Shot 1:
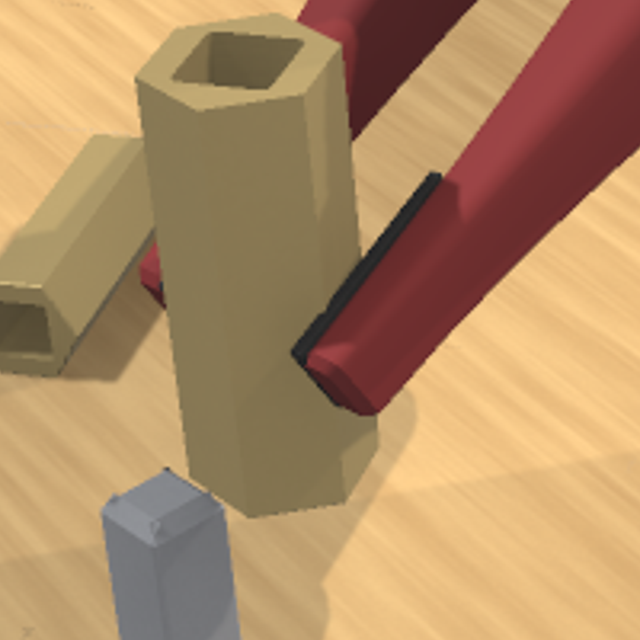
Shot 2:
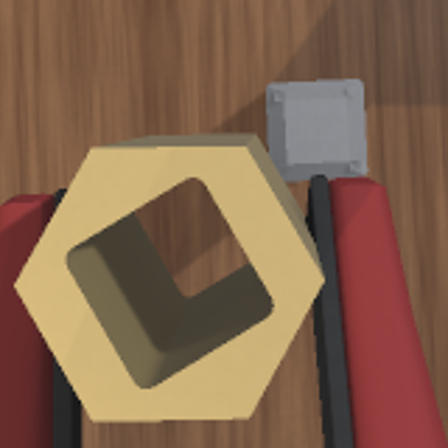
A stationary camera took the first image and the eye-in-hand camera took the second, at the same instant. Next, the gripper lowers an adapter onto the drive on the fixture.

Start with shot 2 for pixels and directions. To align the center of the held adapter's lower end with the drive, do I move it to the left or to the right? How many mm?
10.5 mm right
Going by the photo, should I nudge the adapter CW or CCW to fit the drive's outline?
Nudge it 28.1° CW.
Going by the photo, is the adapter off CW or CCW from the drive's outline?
It's off 28.1° CCW.
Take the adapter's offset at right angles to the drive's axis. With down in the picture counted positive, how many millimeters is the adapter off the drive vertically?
8.5 mm
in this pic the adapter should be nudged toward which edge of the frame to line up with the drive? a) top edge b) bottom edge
a
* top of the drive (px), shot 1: [160, 494]
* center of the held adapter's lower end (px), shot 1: [285, 464]
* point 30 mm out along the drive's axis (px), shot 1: [125, 242]
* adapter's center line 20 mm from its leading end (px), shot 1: [265, 295]
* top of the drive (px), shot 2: [317, 130]
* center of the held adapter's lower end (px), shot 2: [204, 225]
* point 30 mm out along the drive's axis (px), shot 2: [328, 140]
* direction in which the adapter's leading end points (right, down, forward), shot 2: [-0.02, 0.07, 1.00]
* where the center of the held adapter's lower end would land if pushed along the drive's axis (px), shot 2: [207, 221]
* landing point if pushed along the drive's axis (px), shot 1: [289, 503]
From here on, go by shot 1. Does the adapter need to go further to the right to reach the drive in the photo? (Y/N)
N
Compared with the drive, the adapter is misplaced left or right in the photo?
Right
